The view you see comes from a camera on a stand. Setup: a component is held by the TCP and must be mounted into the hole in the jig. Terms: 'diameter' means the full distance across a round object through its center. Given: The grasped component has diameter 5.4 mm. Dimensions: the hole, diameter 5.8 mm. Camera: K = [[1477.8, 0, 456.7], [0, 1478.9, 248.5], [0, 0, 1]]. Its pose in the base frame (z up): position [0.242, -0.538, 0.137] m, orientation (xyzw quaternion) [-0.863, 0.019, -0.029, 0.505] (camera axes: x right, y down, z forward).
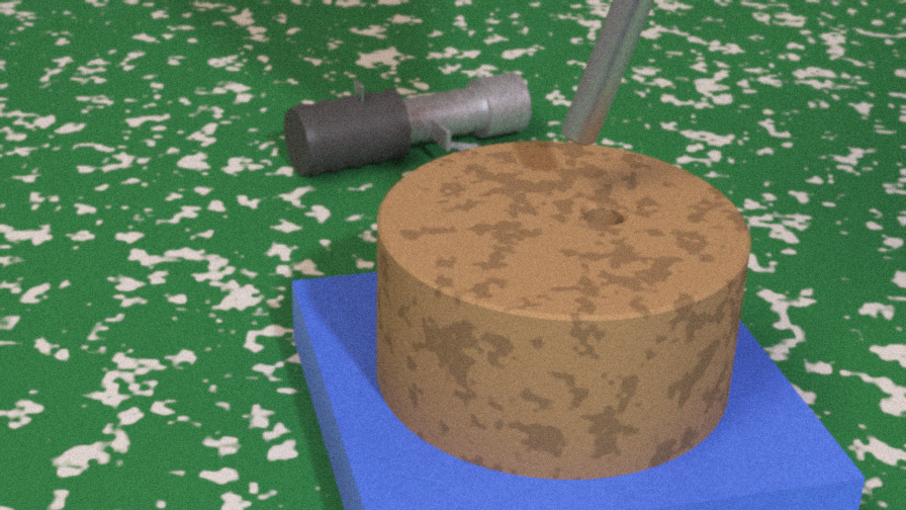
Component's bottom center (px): [577, 138]
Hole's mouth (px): [604, 214]
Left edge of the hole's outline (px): [584, 212]
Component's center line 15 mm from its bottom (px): [614, 46]
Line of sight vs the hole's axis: 62.4°
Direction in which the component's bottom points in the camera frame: [-0.32, 0.83, 0.47]
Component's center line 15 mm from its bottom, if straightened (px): [584, 40]
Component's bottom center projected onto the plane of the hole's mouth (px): [572, 194]
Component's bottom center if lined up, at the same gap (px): [609, 156]
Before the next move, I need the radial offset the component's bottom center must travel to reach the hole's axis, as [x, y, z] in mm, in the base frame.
[3.8, -6.1, 0.0]
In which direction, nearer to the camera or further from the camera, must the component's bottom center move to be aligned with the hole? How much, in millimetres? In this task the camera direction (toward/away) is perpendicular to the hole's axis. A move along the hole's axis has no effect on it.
5.4 mm nearer
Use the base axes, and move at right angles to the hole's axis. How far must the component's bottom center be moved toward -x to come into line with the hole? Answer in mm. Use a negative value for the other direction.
-3.8
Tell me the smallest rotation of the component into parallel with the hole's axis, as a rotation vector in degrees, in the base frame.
[-1, -17, 0]
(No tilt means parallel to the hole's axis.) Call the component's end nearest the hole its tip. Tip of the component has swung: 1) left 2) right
1
